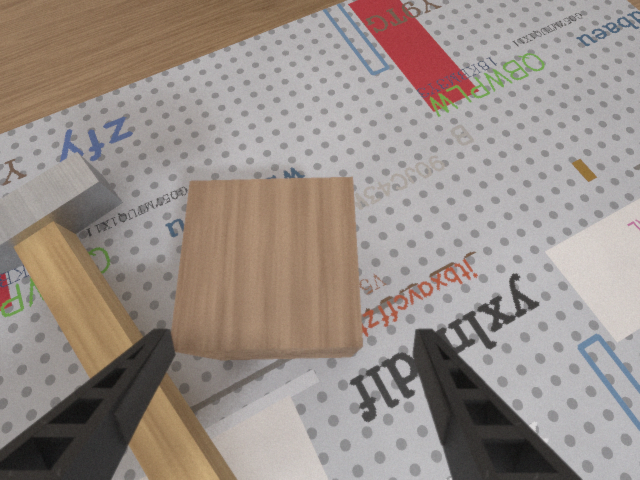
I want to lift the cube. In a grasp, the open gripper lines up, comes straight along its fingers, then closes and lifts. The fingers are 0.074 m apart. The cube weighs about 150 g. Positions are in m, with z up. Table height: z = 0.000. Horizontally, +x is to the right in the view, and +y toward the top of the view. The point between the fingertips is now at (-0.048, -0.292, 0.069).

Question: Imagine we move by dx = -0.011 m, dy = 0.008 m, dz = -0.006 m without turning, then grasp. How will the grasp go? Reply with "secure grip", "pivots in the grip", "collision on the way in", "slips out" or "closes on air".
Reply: secure grip

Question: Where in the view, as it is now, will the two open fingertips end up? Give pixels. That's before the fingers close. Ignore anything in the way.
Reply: (150, 319) and (373, 319)

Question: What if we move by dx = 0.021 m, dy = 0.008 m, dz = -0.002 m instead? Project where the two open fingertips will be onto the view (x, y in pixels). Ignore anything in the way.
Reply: (245, 317) and (477, 316)

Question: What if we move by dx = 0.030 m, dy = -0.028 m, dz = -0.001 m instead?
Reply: (266, 444) and (530, 445)
